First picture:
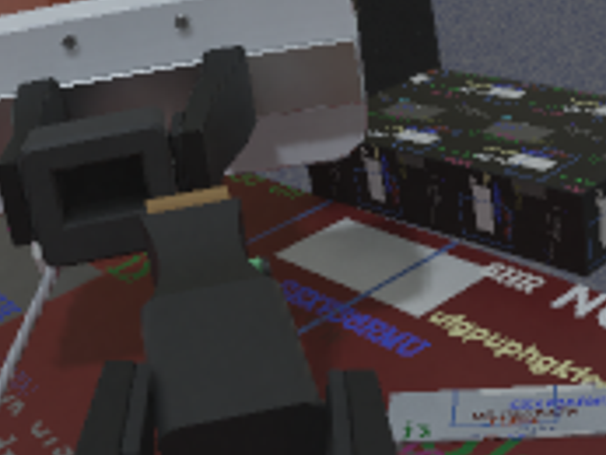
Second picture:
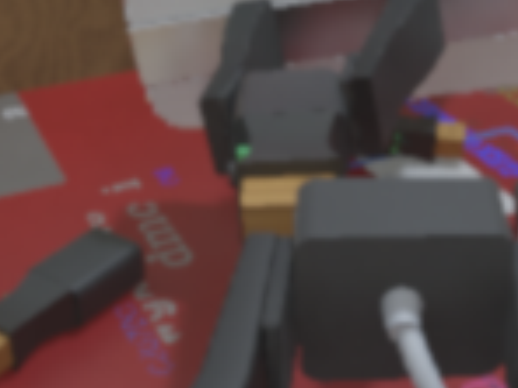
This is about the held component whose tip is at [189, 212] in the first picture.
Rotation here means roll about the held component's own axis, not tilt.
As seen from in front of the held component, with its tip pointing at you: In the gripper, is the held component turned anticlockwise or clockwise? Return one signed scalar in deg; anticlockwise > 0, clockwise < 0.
-8.7

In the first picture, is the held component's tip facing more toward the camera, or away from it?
away

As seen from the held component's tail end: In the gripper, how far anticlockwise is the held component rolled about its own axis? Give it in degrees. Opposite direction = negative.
8.7
